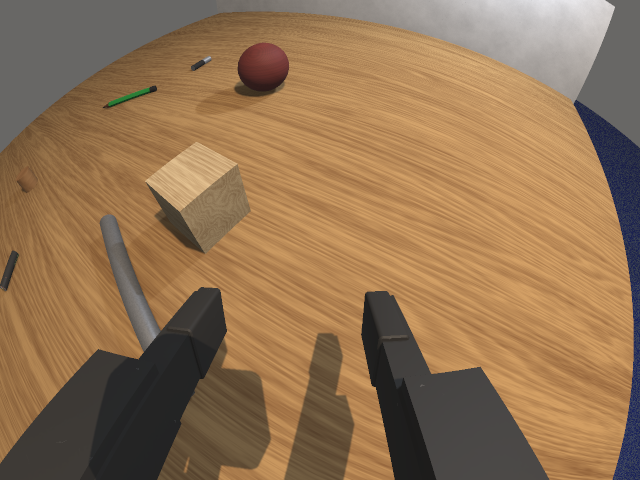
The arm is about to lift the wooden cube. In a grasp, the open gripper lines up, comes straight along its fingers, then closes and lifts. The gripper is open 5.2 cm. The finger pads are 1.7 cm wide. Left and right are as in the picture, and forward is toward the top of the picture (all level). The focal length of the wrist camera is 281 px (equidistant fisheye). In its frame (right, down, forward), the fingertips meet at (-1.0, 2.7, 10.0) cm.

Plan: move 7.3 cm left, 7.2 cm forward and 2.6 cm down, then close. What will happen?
It slips out as the fingers close.

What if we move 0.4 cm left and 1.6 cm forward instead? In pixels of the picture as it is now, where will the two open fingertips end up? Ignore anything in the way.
(220, 274) and (350, 276)

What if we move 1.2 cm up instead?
(213, 299) and (368, 303)
